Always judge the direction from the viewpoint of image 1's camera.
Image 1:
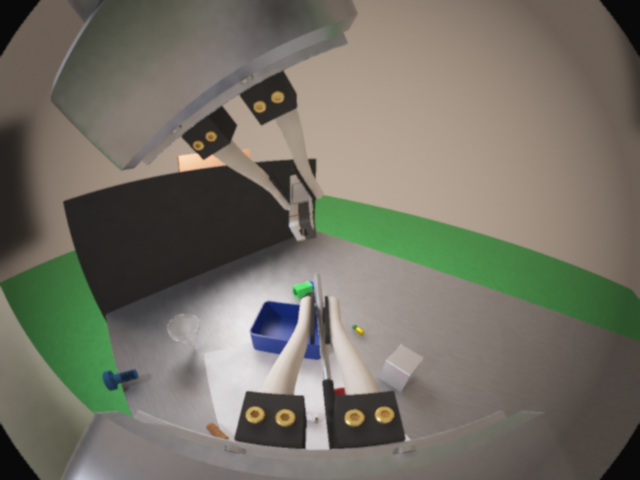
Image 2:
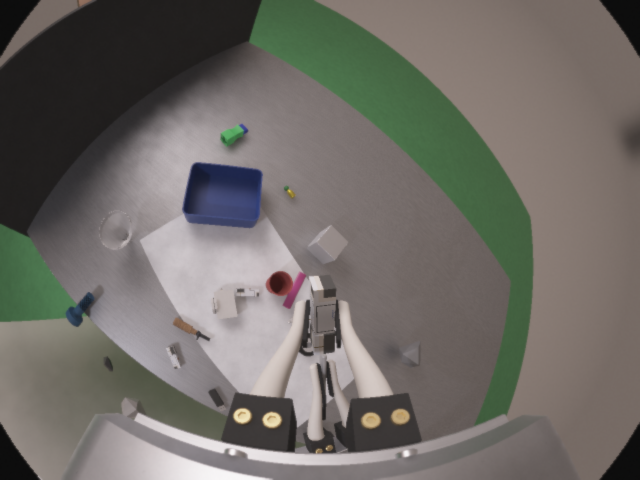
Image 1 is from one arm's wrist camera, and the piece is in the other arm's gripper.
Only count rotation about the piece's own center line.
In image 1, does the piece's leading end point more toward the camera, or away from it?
Toward
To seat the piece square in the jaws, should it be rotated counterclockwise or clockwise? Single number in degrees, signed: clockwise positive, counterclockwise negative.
-11
